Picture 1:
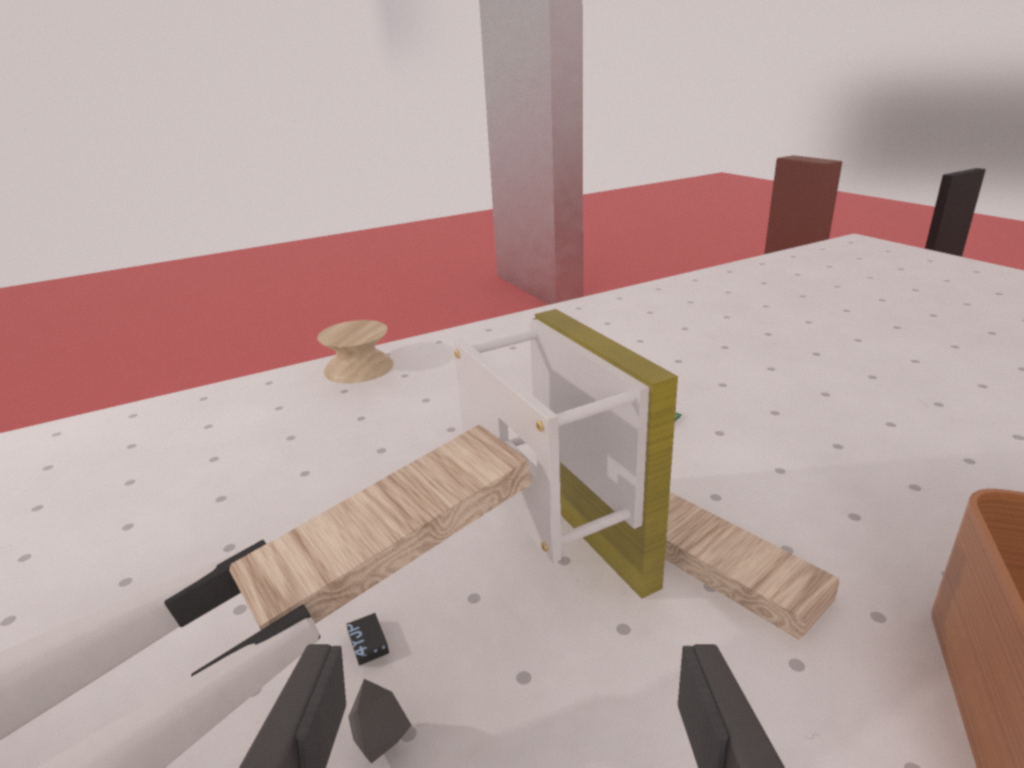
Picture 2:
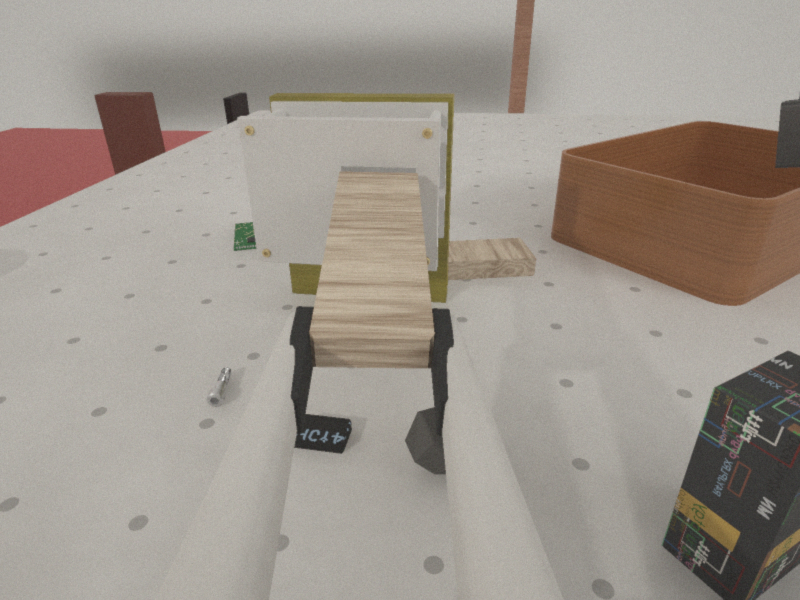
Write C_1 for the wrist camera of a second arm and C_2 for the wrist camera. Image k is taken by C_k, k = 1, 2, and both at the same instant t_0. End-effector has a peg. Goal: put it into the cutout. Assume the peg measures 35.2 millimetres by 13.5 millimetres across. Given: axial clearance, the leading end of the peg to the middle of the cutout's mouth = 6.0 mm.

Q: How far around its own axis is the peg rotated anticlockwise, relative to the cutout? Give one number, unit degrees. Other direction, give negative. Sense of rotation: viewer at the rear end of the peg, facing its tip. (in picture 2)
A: -3

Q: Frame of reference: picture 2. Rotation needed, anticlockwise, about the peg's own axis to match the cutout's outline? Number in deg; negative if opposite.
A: 3

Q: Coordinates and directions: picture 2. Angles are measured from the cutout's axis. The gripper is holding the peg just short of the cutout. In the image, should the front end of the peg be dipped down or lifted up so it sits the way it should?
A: down

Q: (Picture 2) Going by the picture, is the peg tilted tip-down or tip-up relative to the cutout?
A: tip-up

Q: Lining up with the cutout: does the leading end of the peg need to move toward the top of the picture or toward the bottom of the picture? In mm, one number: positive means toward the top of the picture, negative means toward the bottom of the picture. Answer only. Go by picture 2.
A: -0.2
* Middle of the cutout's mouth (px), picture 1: (517, 447)
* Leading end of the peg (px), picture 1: (506, 452)
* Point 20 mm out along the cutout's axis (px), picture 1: (476, 460)
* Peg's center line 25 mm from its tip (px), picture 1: (459, 480)
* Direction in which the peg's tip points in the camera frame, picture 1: [0.78, -0.43, 0.45]
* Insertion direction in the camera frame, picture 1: [0.88, -0.25, 0.39]
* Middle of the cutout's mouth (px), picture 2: (378, 181)
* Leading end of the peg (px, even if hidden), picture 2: (378, 185)
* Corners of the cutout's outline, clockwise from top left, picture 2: (340, 166), (415, 168), (415, 197), (342, 194)
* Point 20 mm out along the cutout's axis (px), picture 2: (370, 194)
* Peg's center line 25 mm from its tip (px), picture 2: (377, 209)
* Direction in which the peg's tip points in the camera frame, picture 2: [0.00, -0.59, 0.81]
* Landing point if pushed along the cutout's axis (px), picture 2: (380, 181)
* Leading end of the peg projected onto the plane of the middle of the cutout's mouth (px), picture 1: (518, 448)
